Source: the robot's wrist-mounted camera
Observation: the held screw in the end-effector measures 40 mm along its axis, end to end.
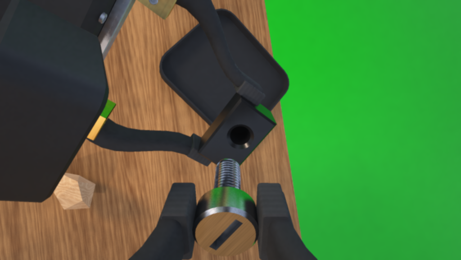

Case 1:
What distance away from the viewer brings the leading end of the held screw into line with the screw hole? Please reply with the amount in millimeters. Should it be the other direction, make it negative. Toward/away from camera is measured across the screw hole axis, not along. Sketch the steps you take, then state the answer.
Tip at [228, 168], screw hole at [240, 137]
Gap along the axis ≈ 33.2 mm
Pushed straight in, it lands at [228, 138]
Its miss has a component of 1.4 px away from the viewer
Scale that way ≈ 1.48 px/mm
Offset = 1.4 / 1.48 = 0.9 mm
=> -0.9

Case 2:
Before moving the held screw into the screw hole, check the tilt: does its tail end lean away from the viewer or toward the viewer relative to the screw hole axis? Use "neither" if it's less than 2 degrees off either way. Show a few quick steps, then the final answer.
If it were straight, the held screw would be seen about 32° from end-on
It's seen about 33° from end-on
Its tail end leans 33 - 32 = 1° away from the viewer, so its tip points toward the viewer
=> neither

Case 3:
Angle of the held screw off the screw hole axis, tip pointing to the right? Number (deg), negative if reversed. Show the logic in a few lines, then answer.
Tip at [228, 168]
30 mm back along its center line: [226, 212]
If it were straight, that would be at [227, 211]
The difference has a component of 1.2 px to the left
At about 2.66 px/mm, that's 1.2 / 2.66 = 0.5 mm
Its tail end leans asin(0.5 / 30) = 1° that way, so its tip points to the right
=> 1

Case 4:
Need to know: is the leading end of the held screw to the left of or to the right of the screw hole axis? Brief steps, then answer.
Tip at [228, 168], screw hole at [240, 137]
Gap along the axis ≈ 33.2 mm
Pushed straight in, it lands at [228, 138]
Its miss has a component of 12.0 px to the left
Scale that way ≈ 1.63 px/mm
Offset = 12.0 / 1.63 = 7.4 mm
=> left

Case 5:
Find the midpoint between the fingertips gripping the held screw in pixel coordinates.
[226, 203]

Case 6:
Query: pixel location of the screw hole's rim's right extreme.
[250, 136]

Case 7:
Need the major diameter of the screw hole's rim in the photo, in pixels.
21

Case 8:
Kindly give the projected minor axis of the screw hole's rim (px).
19

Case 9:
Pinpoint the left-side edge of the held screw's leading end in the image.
[216, 168]

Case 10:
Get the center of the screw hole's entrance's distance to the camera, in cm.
14.9 cm

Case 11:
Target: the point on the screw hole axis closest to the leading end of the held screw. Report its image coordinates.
[243, 165]

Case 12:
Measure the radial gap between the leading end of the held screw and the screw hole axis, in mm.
7.4
